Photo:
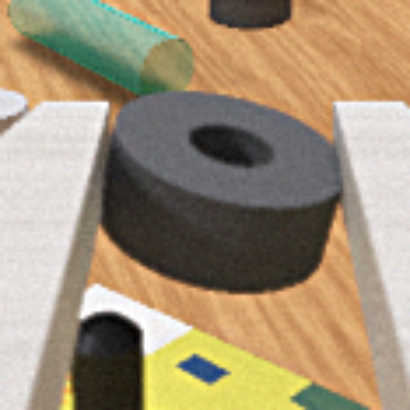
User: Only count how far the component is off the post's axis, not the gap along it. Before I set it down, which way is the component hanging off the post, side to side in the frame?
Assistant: Right
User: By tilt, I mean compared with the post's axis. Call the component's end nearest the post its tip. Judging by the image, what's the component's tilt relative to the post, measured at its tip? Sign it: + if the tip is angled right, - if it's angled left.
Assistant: -13°
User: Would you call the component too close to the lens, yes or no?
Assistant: No
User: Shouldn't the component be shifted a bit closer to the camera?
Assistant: Yes
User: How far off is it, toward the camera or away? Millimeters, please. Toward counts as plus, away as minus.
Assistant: -8.5 mm
